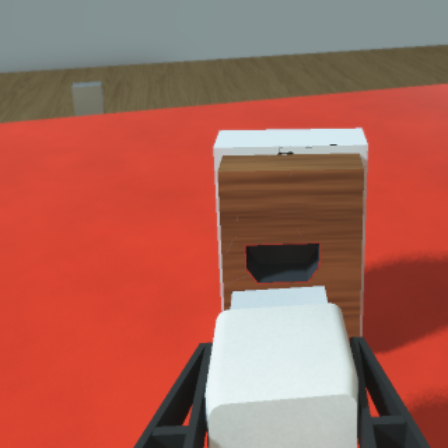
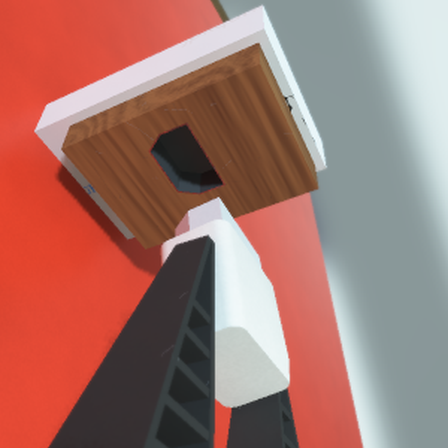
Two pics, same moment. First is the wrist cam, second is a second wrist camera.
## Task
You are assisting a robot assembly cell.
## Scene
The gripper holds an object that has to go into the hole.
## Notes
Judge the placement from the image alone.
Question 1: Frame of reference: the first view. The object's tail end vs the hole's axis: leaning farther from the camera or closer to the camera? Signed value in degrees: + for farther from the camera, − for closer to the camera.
-6.7
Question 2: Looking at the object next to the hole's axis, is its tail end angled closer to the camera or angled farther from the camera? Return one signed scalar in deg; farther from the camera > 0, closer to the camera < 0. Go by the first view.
-6.7
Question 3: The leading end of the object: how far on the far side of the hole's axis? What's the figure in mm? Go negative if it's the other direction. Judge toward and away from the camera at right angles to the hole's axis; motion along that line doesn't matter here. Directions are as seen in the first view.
-12.0
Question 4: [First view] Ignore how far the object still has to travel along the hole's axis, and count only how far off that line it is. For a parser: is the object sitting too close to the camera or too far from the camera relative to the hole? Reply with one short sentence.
It is too close to the camera.
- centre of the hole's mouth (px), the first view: (282, 263)
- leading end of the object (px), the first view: (279, 312)
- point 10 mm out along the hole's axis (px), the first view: (282, 282)
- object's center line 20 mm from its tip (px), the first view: (281, 366)
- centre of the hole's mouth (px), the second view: (185, 163)
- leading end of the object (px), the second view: (215, 238)
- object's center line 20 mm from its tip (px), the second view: (223, 298)
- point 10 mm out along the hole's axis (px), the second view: (182, 184)
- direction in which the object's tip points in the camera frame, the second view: [-0.14, -0.71, 0.69]
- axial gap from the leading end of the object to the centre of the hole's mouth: 38.5 mm
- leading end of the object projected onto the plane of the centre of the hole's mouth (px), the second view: (219, 149)
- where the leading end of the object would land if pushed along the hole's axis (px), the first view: (281, 232)
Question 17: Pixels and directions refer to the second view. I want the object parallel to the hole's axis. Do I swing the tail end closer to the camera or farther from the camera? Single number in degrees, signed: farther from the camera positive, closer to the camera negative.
1.2
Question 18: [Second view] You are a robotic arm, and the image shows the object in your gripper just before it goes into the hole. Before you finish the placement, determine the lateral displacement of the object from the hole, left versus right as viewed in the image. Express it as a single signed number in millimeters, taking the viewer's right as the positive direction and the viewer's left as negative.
+10.1 mm
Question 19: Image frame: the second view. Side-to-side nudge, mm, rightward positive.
-10.1 mm
